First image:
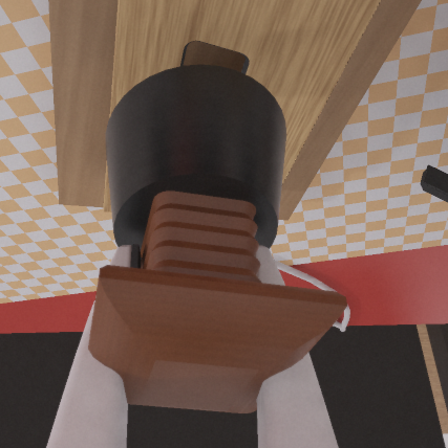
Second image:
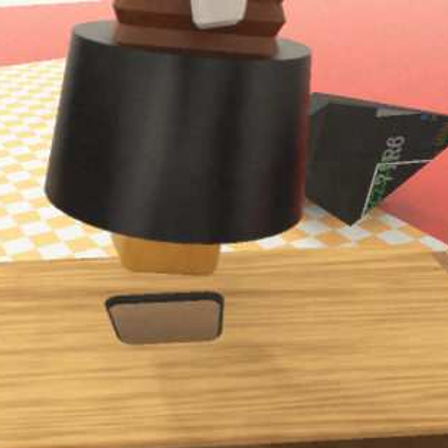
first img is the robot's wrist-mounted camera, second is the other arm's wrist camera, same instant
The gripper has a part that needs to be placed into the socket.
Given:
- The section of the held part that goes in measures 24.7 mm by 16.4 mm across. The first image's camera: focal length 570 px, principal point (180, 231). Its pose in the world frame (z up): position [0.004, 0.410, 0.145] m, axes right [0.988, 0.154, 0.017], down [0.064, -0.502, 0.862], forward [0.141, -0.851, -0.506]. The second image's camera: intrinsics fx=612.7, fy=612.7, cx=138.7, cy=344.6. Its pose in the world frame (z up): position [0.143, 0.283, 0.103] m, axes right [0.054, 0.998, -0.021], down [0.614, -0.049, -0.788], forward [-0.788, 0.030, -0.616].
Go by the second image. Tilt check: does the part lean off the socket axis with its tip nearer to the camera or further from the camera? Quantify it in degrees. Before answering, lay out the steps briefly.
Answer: If it were straight, the part would be seen about 60° from end-on
It's seen about 64° from end-on
Its back end leans 64 - 60 = 4° further from the camera, so its tip points nearer to the camera
=> nearer, 4 degrees
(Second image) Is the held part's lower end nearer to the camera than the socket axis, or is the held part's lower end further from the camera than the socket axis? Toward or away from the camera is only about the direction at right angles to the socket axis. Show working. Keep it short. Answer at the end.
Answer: The second image: tip at (167, 256), socket at (166, 316)
The first image: tip at (195, 109), socket at (210, 80)
Let g be the gap along the axis, d the offset away from the second image's camera, and s the offset to the right in the second image
s ≈ -0.1 mm
In the second image it looks 12.9 mm out along the axis: 0.82 g + 0.58 d = 12.9
In the first image it looks -4.7 mm across the axis (right is positive): -0.94 d + 0.33 s = -4.7
Solving: g = 12.2 mm, d = 5.0 mm
=> further
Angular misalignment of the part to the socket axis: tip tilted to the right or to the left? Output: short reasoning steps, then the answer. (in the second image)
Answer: Tip at (167, 256)
30 mm back along its center line: (183, 111)
If it were straight, that would be at (168, 113)
The difference has a component of 15.3 px to the right
At about 5.41 px/mm, that's 15.3 / 5.41 = 2.8 mm
Its back end leans asin(2.8 / 30) = 5° that way, so its tip points to the left
=> left
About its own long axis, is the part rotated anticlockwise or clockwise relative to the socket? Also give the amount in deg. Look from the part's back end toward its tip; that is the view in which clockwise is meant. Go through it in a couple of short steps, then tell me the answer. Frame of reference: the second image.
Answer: Across its tip, its midline runs from (113, 253) to (220, 259)
Matched to the socket, that would run from (113, 254) to (219, 258)
So it's rolled about 2° clockwise
=> clockwise, 2 degrees
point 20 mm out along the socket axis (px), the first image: (213, 134)
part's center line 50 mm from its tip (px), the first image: (194, 261)
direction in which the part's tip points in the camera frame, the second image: [-0.08, 0.82, 0.57]
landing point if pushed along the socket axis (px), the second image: (166, 304)
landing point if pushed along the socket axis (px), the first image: (193, 77)
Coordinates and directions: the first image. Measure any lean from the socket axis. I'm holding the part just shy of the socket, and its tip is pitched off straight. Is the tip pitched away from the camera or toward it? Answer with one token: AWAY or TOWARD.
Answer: AWAY
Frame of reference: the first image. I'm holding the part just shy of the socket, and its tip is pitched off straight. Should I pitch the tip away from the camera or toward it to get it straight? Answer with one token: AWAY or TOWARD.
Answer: TOWARD
